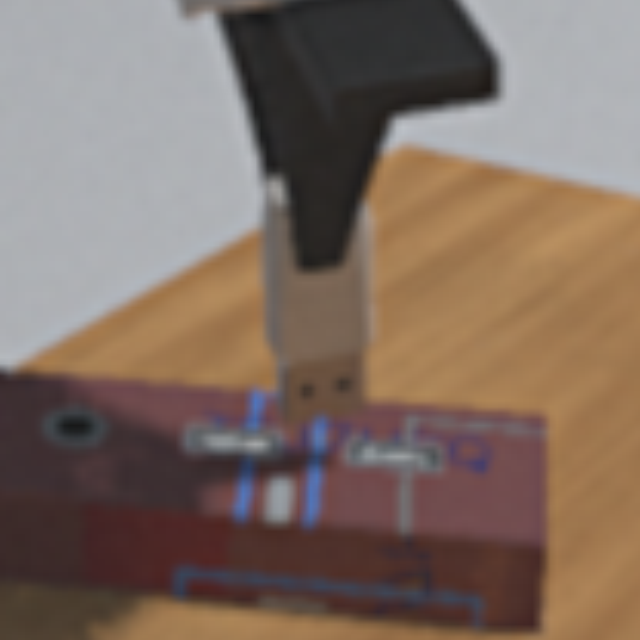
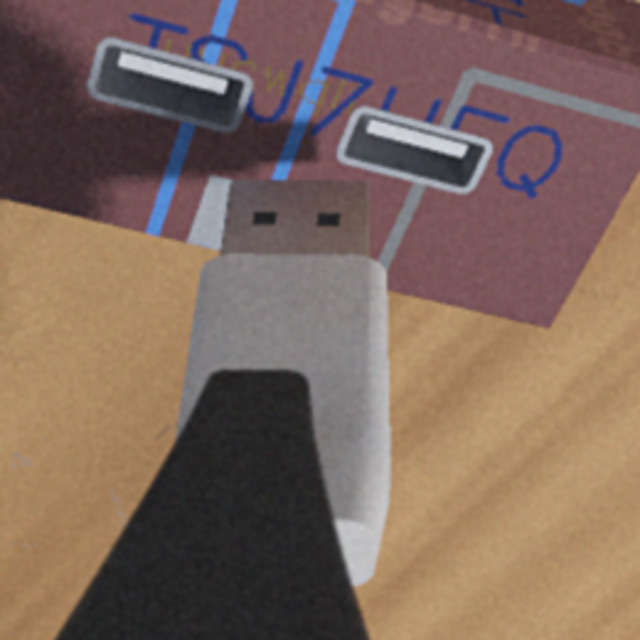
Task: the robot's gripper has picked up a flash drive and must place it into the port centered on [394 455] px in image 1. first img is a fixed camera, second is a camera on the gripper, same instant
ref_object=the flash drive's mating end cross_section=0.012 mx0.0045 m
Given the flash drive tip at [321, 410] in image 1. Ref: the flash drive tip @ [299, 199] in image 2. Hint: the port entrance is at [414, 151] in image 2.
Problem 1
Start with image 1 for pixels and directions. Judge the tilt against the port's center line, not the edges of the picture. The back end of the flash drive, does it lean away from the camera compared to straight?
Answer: No
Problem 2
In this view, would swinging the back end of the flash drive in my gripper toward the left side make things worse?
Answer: Yes
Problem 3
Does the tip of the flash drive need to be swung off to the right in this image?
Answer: No.
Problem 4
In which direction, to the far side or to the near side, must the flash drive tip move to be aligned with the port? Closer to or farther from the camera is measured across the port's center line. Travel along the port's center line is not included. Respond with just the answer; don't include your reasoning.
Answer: Far side
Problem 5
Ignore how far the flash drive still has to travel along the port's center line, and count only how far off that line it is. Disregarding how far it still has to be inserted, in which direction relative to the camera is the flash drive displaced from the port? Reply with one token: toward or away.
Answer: toward
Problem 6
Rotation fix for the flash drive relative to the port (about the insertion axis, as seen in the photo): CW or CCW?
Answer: CW
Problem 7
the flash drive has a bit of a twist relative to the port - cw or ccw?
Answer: ccw
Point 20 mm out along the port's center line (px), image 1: [401, 338]
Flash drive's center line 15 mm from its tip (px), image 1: [319, 324]
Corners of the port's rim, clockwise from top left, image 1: [352, 441], [439, 449], [438, 469], [350, 462]
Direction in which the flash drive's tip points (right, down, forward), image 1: [0.09, 0.88, 0.46]
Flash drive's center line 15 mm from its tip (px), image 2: [292, 314]
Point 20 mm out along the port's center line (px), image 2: [439, 287]
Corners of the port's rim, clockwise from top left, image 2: [360, 111], [487, 146], [466, 188], [342, 156]
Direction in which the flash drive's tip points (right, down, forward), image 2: [0.01, -0.62, 0.78]
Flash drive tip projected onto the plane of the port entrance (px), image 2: [297, 146]
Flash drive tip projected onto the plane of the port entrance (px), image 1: [319, 459]
